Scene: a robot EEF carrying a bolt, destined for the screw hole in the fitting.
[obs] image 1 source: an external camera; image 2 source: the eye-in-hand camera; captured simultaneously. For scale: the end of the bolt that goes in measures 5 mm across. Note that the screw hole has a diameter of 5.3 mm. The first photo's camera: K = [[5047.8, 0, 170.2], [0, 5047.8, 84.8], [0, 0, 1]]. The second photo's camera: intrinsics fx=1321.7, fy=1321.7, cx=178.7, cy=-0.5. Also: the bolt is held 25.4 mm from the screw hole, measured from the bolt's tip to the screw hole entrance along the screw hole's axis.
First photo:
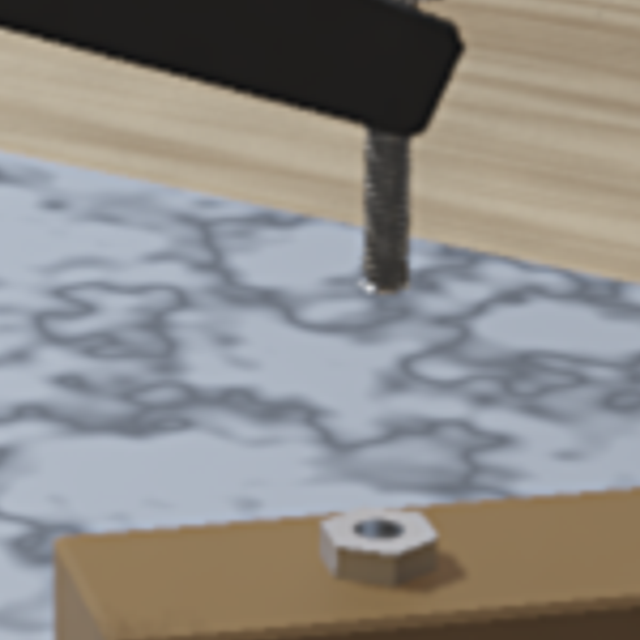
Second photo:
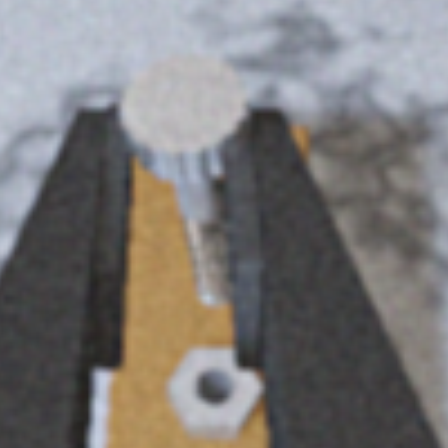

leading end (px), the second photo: (219, 287)
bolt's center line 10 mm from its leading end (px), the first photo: (387, 187)
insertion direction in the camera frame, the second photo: [0.00, 0.66, 0.75]
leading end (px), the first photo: (385, 288)
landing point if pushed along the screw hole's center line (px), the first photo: (379, 529)

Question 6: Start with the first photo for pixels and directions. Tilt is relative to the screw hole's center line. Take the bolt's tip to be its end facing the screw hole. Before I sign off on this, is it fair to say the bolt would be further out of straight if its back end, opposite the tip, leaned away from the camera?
Yes

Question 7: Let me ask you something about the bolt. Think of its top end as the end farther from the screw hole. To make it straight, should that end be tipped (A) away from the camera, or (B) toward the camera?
B
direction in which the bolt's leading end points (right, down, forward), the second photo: [0.12, 0.67, 0.73]
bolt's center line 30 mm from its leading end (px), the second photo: (188, 127)
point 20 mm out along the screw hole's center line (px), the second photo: (218, 311)
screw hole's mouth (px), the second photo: (214, 386)
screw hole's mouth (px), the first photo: (379, 529)
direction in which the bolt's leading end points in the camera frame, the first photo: [-0.01, 0.98, 0.20]
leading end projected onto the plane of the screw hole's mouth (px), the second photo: (214, 386)
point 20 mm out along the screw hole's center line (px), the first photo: (383, 340)

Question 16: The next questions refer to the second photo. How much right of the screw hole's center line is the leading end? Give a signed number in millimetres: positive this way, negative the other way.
0
